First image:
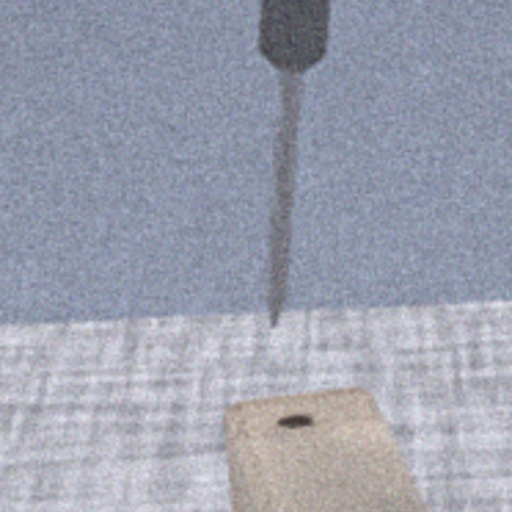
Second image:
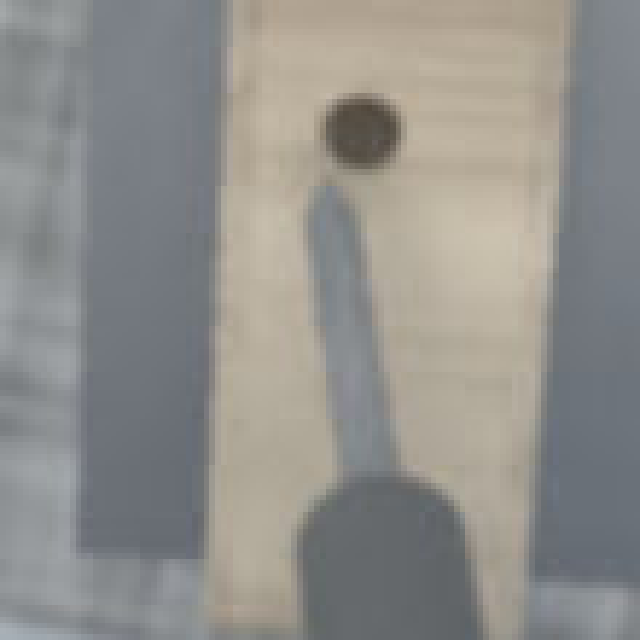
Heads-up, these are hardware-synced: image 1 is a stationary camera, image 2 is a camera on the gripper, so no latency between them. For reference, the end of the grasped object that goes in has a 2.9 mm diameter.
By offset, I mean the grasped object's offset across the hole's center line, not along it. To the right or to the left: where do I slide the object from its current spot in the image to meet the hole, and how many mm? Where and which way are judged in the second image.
To the right, 1.8 mm
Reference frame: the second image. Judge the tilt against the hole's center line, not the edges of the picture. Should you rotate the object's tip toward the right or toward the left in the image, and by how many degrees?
Toward the right, 6.6°
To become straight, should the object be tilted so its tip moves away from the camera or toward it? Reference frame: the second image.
It should be tilted so its tip moves away from the camera.
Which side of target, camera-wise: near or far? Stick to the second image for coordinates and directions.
Near.
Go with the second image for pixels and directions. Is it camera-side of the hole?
Yes.
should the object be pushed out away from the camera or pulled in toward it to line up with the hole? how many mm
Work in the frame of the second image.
pushed out away from the camera, 1.7 mm
